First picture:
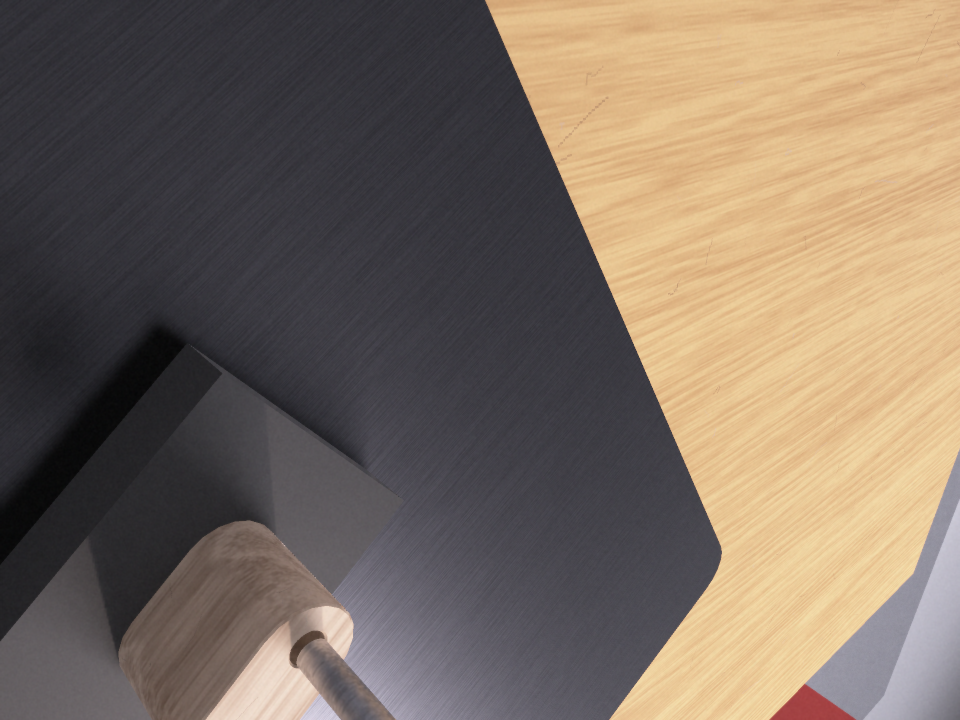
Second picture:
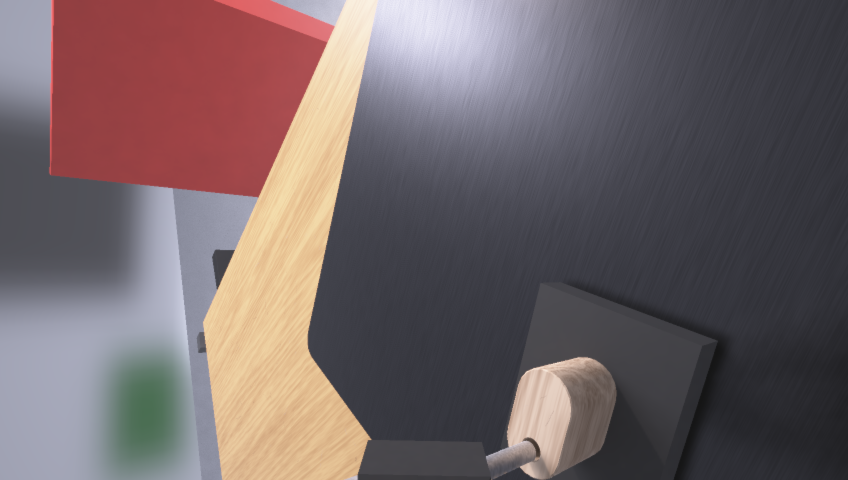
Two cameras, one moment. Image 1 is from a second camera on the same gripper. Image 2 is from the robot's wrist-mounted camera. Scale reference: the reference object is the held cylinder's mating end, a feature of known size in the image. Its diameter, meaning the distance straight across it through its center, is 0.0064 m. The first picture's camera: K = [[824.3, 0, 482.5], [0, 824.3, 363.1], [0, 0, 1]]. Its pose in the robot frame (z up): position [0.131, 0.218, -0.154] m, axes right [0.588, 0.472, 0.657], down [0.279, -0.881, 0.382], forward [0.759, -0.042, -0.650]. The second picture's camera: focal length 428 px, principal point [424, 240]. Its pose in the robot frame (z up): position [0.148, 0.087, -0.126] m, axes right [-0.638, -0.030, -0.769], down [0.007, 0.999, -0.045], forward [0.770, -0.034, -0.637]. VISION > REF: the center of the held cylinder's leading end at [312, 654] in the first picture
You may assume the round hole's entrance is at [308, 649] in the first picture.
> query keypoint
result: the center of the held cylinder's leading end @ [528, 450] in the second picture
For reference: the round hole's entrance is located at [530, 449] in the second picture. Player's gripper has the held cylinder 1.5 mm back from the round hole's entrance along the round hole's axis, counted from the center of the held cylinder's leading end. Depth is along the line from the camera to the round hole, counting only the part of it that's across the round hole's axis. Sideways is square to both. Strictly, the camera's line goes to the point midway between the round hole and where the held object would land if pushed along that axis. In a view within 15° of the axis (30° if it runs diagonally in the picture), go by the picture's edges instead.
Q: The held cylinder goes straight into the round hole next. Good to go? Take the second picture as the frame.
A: Yes. It's lined up and straight, so push it straight in.
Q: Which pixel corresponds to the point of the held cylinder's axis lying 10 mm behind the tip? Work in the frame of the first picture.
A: [343, 690]
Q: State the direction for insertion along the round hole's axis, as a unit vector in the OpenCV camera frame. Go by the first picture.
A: [-0.66, -0.38, 0.65]
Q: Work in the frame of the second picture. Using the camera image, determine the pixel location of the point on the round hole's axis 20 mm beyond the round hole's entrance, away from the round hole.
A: [491, 466]
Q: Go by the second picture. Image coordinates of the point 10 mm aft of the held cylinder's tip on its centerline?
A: [509, 459]
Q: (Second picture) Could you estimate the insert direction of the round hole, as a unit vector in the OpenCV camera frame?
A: [0.77, 0.04, 0.64]
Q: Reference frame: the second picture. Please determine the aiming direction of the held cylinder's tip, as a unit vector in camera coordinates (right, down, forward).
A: [0.77, 0.05, 0.64]
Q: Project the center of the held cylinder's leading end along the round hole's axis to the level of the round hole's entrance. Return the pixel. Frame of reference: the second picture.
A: [530, 449]
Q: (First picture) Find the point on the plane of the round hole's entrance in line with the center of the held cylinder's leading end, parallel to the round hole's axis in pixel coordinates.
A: [308, 649]
